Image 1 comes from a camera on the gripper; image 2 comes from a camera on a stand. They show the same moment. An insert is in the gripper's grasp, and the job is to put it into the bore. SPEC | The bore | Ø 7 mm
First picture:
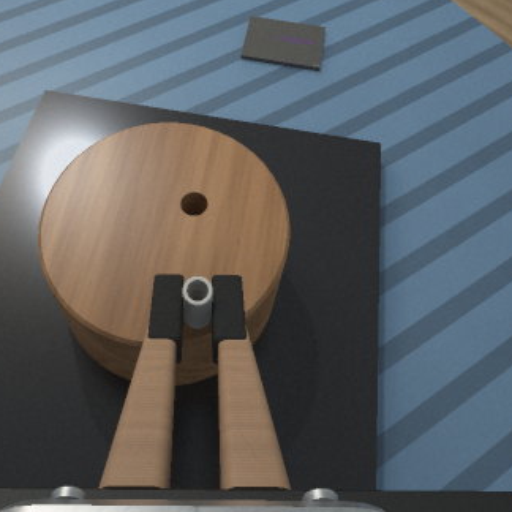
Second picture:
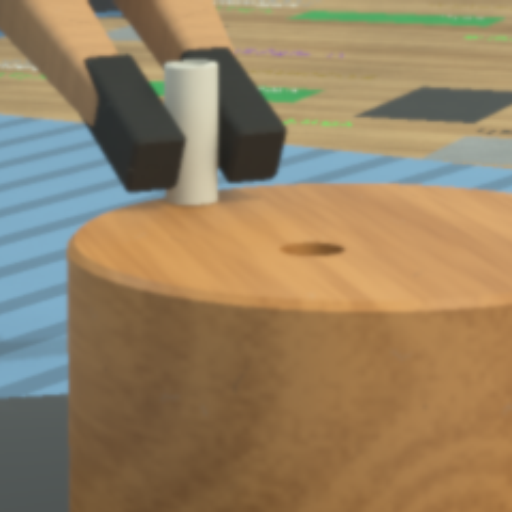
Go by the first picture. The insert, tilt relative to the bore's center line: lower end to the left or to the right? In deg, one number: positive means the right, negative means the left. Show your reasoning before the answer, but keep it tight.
Lower end at [197, 315]
10 mm back along its center line: [197, 300]
If it were straight, that would be at [197, 298]
The difference has a component of 0.2 px to the left
At about 4.74 px/mm, that's 0.2 / 4.74 = 0.0 mm
Its back end leans asin(0.0 / 10) = 0° that way
Answer: 0

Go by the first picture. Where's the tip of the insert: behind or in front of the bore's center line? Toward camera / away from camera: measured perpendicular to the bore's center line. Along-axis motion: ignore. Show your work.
The first picture: lower end at [197, 315], bore at [194, 203]
The second picture: lower end at [191, 200], bore at [312, 249]
Let g be the gap along the axis, d the offset away from the first picture's camera, and s the offset to the right in the first picture
s ≈ 0.8 mm
In the first picture it looks -24.8 mm out along the axis: 0.5 g + 0.87 d = -24.8
In the second picture it looks 5.6 mm out along the axis: 0.98 g - 0.19 d - 0.1 s = 5.6
Solving: g = 0.2 mm, d = -28.6 mm
Answer: In front

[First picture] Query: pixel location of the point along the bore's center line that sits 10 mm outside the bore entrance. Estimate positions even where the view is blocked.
[194, 182]

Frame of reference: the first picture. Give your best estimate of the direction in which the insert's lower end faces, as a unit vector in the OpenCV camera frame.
[-0.01, 0.57, 0.82]

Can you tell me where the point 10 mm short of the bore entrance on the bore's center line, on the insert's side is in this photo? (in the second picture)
[314, 155]

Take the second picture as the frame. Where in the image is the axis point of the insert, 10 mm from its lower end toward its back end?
[190, 114]

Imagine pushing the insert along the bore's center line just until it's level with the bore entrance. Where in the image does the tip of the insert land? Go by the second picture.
[191, 202]

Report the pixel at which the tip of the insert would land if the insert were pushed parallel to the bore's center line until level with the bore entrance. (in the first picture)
[197, 315]

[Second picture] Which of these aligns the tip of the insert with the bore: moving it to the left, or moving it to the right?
Right
